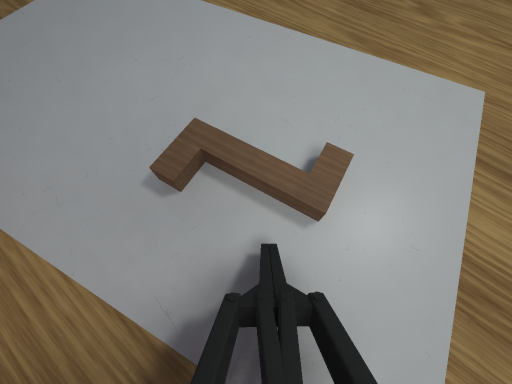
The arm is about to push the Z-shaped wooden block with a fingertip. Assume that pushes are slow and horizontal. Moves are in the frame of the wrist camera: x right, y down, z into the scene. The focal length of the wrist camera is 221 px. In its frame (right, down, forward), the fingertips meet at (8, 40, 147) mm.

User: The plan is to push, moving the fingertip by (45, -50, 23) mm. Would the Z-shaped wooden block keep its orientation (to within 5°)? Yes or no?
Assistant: No

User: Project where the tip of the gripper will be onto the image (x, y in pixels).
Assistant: (325, 179)

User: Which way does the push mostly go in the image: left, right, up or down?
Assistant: up

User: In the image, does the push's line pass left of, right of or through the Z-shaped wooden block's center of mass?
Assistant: Right of it

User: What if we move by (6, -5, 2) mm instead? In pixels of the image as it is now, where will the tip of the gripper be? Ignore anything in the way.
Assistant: (277, 244)
